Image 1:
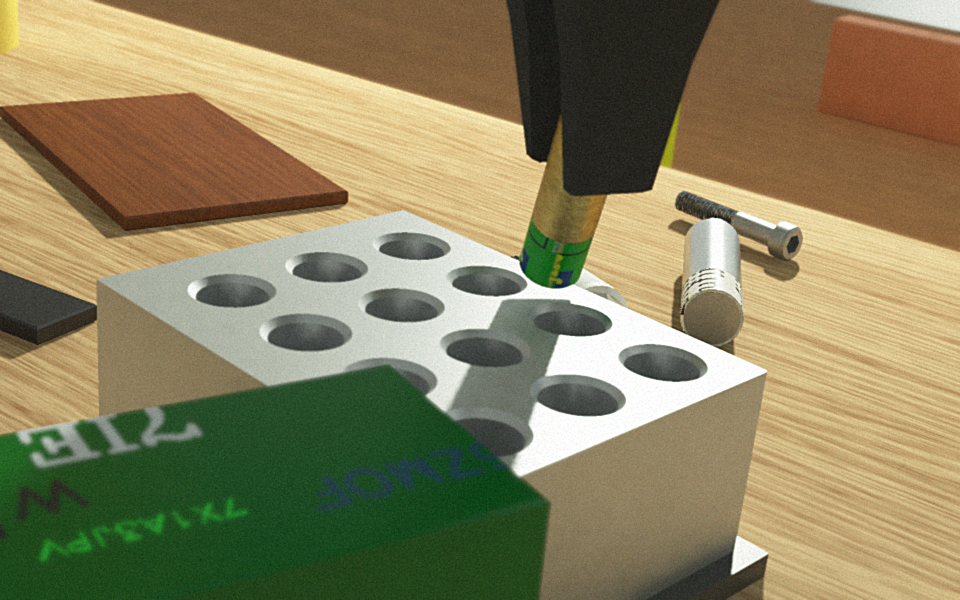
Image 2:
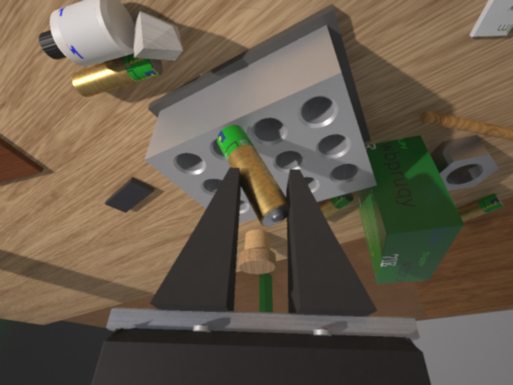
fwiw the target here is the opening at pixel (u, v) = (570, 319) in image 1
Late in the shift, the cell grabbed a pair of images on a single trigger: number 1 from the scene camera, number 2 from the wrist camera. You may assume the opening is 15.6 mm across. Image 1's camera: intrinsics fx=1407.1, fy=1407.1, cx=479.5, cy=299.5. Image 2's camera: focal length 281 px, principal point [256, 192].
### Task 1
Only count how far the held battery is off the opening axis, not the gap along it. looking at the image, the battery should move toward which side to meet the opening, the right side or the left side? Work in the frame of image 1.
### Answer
the right side
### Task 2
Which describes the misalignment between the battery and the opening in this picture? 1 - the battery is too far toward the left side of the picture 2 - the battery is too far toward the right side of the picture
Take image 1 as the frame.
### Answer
1
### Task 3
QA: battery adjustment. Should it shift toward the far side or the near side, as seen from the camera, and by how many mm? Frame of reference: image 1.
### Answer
Near side, 18.4 mm
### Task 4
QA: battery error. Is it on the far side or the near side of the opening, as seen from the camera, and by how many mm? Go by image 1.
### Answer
Far side, 18.4 mm
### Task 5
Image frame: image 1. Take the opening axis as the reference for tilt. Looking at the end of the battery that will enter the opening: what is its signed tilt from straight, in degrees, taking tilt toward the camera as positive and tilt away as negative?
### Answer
-24°
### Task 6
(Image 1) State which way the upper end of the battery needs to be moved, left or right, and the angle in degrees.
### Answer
Left, 8 degrees
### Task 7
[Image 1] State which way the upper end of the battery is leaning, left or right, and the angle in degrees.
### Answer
Right, 8 degrees
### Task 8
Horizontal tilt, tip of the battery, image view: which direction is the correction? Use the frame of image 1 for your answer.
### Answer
Right
